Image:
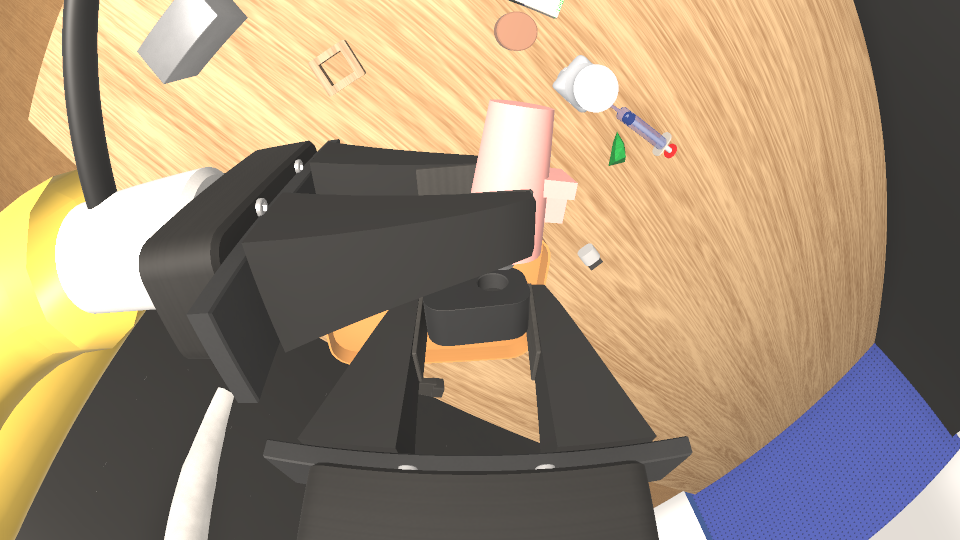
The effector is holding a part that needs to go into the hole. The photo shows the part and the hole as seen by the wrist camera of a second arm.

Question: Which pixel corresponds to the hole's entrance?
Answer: (492, 281)
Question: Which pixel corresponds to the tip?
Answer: (498, 262)
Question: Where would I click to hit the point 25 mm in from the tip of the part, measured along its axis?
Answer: (509, 189)
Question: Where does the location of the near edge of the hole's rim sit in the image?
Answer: (492, 290)
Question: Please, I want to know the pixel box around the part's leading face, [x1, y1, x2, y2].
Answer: [483, 255, 513, 270]
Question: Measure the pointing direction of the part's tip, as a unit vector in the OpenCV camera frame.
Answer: [-0.11, 0.86, 0.49]
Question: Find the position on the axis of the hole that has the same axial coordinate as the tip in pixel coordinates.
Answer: (492, 252)
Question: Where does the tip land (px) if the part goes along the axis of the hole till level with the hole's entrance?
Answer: (498, 292)
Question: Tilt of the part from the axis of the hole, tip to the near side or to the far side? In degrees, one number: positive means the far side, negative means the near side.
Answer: -4
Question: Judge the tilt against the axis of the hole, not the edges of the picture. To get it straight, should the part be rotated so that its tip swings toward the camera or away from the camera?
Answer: Away from the camera
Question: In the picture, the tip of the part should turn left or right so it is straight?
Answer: right
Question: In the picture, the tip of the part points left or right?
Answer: left
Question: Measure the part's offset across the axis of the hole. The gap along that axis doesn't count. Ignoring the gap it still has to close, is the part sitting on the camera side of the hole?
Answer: Yes
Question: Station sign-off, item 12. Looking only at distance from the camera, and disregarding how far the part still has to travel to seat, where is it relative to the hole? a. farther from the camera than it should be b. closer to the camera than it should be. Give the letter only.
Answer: b
